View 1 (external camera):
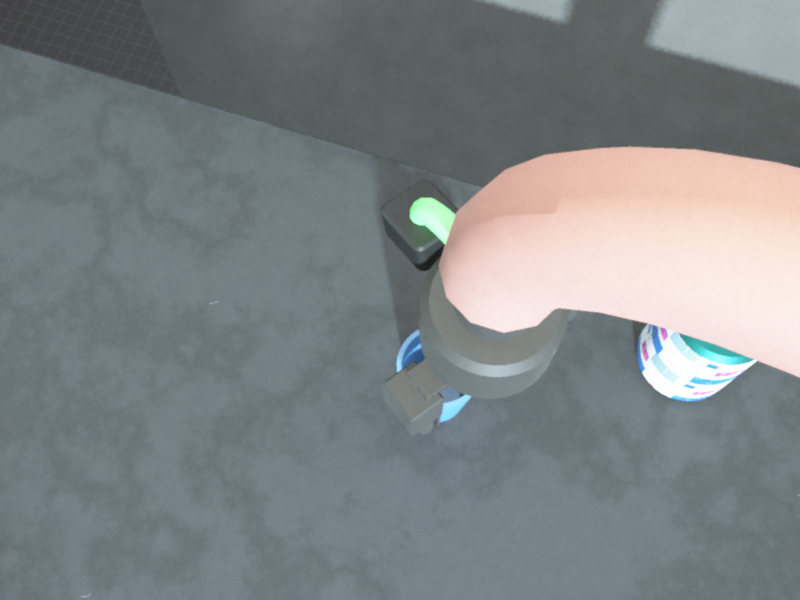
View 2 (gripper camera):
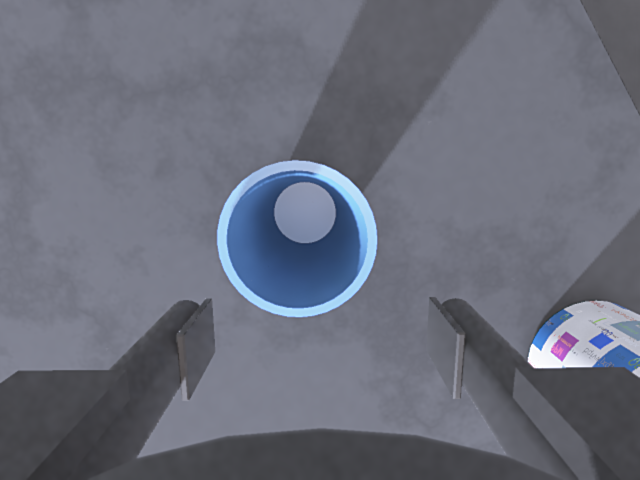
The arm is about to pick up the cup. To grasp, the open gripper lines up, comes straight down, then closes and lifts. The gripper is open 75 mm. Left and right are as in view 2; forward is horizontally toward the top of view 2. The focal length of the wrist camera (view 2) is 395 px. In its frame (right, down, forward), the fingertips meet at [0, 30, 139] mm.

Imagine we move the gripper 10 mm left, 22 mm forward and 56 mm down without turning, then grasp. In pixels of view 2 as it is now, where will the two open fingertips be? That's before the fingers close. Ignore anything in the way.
[222, 233] and [378, 232]

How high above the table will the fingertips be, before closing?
46 mm

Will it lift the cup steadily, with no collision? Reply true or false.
true

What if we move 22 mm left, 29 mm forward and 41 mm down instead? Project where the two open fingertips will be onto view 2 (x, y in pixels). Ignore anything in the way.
[185, 223] and [357, 222]

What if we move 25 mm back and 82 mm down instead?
[254, 307] and [386, 306]

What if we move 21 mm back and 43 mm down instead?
[239, 329] and [399, 328]

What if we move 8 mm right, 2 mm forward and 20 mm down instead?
[247, 300] and [434, 299]

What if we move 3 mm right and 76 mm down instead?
[256, 266] and [395, 266]

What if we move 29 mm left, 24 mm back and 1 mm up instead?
[137, 387] and [344, 386]

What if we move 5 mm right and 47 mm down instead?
[251, 283] and [411, 282]
